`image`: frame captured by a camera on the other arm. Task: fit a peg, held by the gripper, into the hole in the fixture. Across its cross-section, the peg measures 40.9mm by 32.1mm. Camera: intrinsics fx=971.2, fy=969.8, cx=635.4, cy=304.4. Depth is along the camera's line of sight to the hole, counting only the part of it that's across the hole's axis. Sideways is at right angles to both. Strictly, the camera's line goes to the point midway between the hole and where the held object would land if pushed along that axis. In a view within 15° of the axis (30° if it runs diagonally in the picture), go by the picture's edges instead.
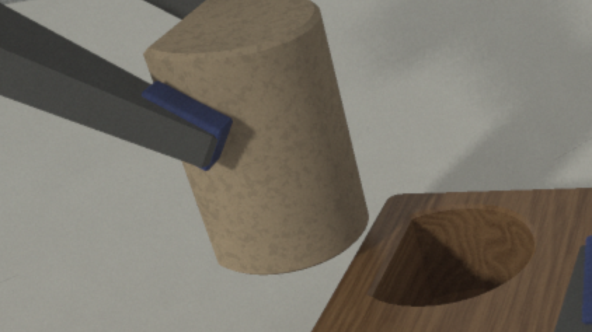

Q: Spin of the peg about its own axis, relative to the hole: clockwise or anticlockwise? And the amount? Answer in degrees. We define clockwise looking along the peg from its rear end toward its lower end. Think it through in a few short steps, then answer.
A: Across its lower end, its midline runs from (235, 231) to (345, 233)
Matched to the hole, that would run from (235, 231) to (345, 233)
So it's rolled about 0°
=> 0°

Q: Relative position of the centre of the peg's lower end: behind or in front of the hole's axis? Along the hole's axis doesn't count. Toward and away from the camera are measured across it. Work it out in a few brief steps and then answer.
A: Lower end at (290, 232), hole at (445, 251)
Gap along the axis ≈ 5.5 mm
Pushed straight in, it lands at (296, 250)
Its miss has a component of 38.9 px away from the viewer
Scale that way ≈ 1.94 px/mm
Offset = 38.9 / 1.94 = 20.1 mm
=> behind

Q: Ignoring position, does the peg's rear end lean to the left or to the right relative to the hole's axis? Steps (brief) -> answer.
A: Lower end at (290, 232)
50 mm back along its center line: (235, 49)
If it were straight, that would be at (225, 48)
The difference has a component of 9.4 px to the right
At about 4.58 px/mm, that's 9.4 / 4.58 = 2.1 mm
Its rear end leans asin(2.1 / 50) = 2° that way, so its lower end points to the left
=> right
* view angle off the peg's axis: 60°
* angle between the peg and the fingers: 58°
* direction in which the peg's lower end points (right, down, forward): [0.04, 0.80, 0.60]
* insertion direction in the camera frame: [0.09, 0.80, 0.59]
